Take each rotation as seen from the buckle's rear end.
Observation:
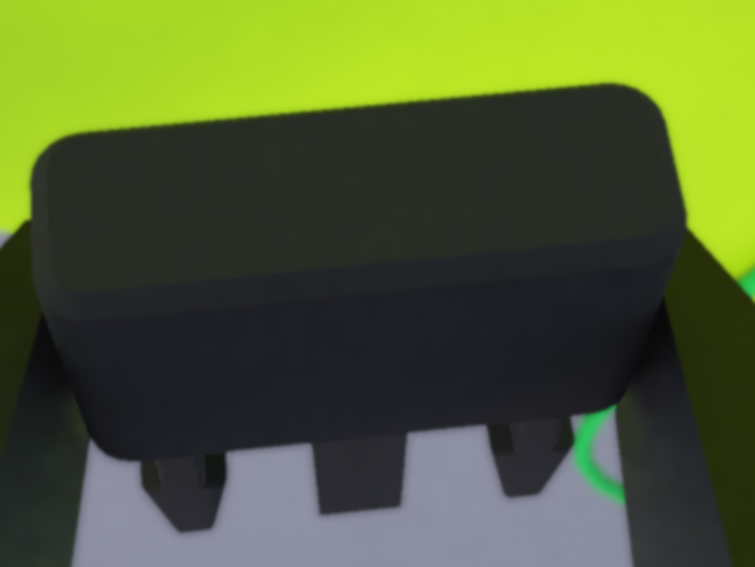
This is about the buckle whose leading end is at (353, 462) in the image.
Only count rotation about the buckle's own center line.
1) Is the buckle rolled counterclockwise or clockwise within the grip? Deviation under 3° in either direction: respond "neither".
counterclockwise
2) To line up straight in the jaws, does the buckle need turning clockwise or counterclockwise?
clockwise
